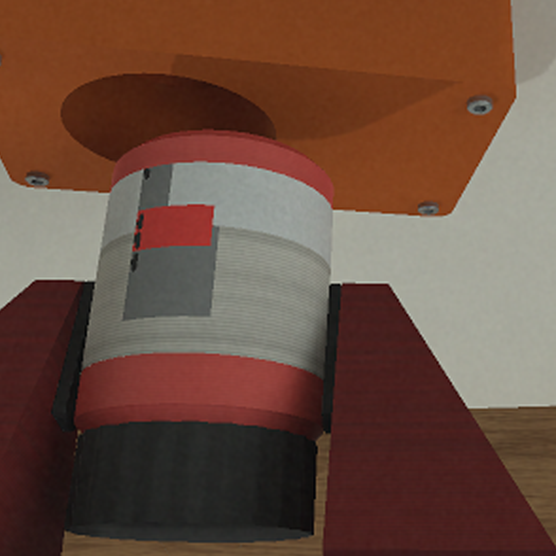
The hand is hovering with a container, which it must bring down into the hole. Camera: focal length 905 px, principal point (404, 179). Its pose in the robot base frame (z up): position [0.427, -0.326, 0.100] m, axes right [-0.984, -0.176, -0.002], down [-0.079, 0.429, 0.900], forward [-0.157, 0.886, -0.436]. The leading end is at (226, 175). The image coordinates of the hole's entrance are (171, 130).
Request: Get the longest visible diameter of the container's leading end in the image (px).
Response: 194 px
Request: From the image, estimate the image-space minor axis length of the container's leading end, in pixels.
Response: 82 px
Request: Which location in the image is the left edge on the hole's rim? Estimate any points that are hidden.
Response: (60, 116)
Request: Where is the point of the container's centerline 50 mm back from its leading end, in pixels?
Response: (195, 499)
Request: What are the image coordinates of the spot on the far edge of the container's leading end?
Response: (219, 212)
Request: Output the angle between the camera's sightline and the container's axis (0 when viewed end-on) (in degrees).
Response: 64°
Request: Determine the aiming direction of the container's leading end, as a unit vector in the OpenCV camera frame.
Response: [0.00, -0.90, 0.44]
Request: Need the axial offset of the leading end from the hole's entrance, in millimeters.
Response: 11 mm
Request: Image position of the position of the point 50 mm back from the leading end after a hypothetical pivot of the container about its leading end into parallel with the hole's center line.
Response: (195, 499)
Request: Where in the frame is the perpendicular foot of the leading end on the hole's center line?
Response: (163, 187)
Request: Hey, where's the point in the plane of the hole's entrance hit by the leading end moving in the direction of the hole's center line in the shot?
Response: (232, 117)
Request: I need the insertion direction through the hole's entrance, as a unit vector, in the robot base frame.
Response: [0.00, 0.00, -1.00]
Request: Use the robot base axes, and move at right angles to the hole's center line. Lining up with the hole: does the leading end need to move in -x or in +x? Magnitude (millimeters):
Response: +x, 10 mm
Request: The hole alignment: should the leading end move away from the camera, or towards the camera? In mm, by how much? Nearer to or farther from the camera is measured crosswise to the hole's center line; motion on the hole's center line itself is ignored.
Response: Away, 7 mm
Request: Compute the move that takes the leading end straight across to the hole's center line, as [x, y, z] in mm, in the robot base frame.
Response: [10.4, 6.5, 0.0]
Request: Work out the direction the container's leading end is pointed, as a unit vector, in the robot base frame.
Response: [0.00, 0.00, -1.00]
